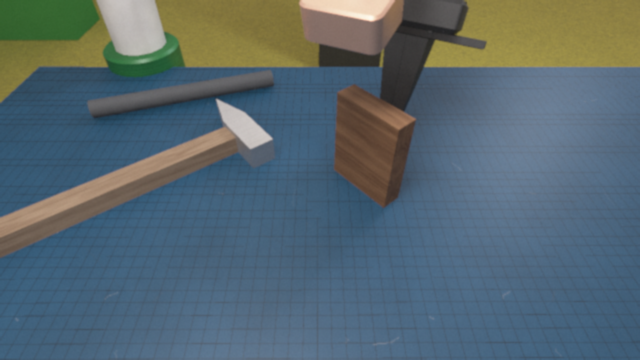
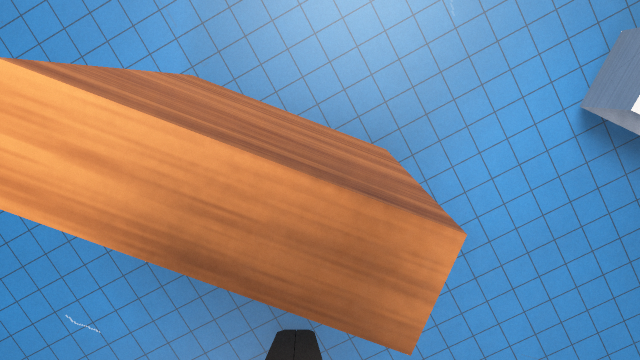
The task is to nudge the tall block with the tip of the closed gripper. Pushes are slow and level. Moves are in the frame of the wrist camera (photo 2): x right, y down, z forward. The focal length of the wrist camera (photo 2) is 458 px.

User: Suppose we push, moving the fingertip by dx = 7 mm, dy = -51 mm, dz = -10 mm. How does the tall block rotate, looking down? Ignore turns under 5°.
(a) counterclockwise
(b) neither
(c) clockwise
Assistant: a

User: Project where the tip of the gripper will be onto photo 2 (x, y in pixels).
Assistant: (319, 161)

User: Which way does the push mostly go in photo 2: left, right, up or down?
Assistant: up

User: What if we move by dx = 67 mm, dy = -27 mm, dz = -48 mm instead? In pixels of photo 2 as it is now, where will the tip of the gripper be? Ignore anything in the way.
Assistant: (634, 277)
